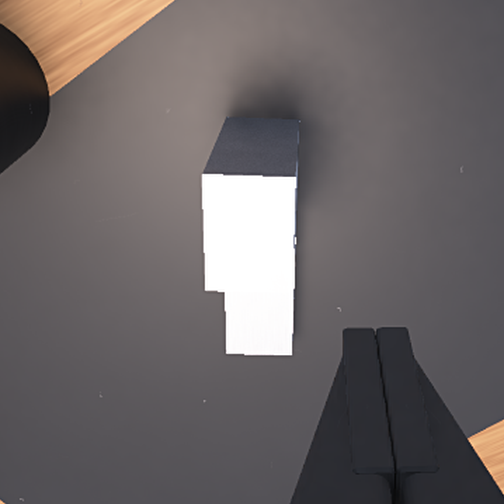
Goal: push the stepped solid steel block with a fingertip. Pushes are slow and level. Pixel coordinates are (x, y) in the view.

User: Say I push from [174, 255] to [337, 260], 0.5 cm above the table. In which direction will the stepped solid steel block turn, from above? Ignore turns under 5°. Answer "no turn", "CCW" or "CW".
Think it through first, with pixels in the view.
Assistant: In the view, it goes mostly right.
The center of mass is at [257, 221]. Projected to the push's height, it's at [261, 200].
The push's line passes below the center of mass.
Pushing right, below the center of mass, turns it counterclockwise.
Answer: CCW
